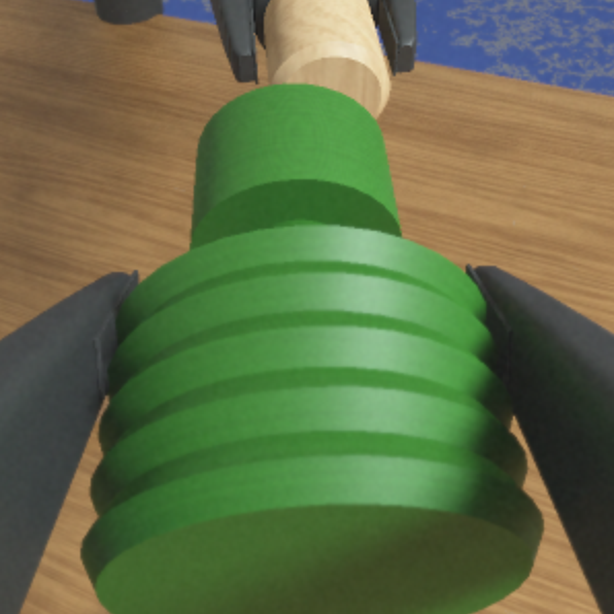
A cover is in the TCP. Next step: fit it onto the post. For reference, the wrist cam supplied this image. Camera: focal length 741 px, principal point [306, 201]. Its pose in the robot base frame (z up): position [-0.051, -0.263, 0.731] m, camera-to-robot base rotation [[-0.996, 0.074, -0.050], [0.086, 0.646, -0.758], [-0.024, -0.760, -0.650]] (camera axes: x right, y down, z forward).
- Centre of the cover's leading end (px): [291, 157]
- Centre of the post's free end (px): [331, 99]
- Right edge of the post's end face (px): [381, 92]
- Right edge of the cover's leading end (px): [384, 146]
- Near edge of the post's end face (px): [326, 57]
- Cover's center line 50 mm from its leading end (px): [307, 428]
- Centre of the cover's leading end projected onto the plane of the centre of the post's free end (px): [284, 90]
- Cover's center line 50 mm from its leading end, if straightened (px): [320, 423]
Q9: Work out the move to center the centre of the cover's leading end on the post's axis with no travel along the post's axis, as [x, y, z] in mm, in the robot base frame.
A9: [-9.1, -0.2, -2.8]
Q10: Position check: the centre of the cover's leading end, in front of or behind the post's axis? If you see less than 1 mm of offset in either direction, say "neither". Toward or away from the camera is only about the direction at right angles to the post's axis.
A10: In front
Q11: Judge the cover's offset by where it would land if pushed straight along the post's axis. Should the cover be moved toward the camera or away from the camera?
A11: away from the camera
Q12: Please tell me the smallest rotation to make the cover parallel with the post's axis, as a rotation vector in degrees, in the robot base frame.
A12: [1, 0, 2]
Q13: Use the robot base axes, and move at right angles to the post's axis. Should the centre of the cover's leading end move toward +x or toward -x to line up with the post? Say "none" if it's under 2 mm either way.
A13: -x
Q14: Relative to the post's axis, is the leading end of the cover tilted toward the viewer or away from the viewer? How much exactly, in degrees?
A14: Toward, 1°
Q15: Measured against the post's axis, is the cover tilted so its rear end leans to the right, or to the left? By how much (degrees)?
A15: Left, 2°
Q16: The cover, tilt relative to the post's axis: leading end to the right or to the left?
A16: Right
